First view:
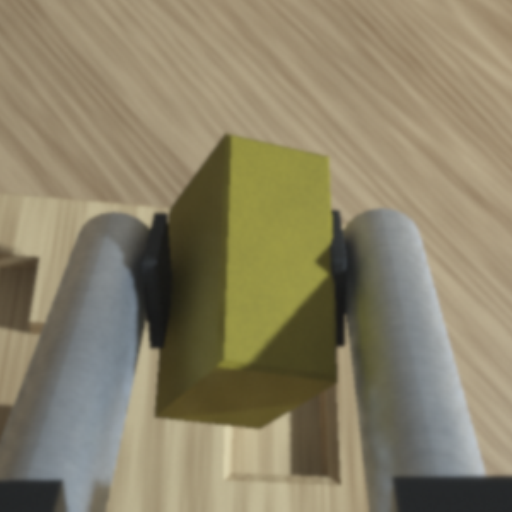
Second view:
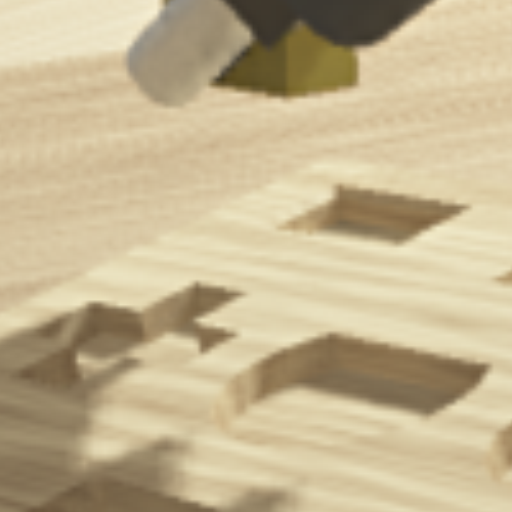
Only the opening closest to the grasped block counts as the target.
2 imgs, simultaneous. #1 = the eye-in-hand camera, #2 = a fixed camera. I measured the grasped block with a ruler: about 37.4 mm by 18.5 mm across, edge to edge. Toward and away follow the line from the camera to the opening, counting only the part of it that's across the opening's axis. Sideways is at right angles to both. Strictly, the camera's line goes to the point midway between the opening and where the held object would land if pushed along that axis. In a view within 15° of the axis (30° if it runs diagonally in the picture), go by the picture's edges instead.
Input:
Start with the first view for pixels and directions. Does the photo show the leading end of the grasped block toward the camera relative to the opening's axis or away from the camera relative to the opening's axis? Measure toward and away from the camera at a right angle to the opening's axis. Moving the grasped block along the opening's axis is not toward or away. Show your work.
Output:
The first view: leading end at (211, 315), opening at (281, 376)
The second view: leading end at (260, 84), opening at (362, 215)
Let g be the gap along the axis, d the offset away from the first view's camera, and s the offset to the right in the first view
s ≈ -17.6 mm
In the first view it looks 1.2 mm out along the axis: 0.36 g + 0.93 d + 0.11 s = 1.2
In the second view it looks 30.5 mm out along the axis: 0.94 g + 0.32 d + 0.08 s = 30.5
Solving: g = 37.8 mm, d = -11.3 mm
So: Toward

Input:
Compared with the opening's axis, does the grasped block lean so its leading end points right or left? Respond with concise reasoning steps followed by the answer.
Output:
Leading end at (211, 315)
30 mm back along its center line: (278, 250)
If it were straight, that would be at (239, 242)
The difference has a component of 37.8 px right
At about 6.64 px/mm, that's 37.8 / 6.64 = 5.7 mm
Its top leans asin(5.7 / 30) = 11° that way, so its leading end points left
So: Left

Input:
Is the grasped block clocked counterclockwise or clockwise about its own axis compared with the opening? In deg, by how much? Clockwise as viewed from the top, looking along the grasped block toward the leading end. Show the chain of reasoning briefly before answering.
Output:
Across its leading end, its midline runs from (165, 308) to (255, 322)
Matched to the opening, that would run from (165, 308) to (255, 322)
So it's rolled about 0°
So: 0°
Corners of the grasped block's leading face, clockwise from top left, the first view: (172, 215), (256, 231), (254, 425), (157, 414)
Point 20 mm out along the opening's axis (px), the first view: (302, 344)
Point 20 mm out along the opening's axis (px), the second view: (344, 129)
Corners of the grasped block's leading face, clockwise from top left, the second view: (169, 81), (234, 70), (352, 88), (288, 99)
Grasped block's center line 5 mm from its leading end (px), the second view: (259, 60)
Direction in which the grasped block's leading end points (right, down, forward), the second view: [-0.01, 0.98, 0.19]
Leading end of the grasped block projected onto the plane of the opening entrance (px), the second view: (298, 253)
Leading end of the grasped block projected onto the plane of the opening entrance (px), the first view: (185, 380)

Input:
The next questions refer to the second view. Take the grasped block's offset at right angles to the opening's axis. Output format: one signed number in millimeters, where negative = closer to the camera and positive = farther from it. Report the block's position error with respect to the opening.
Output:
-14.8
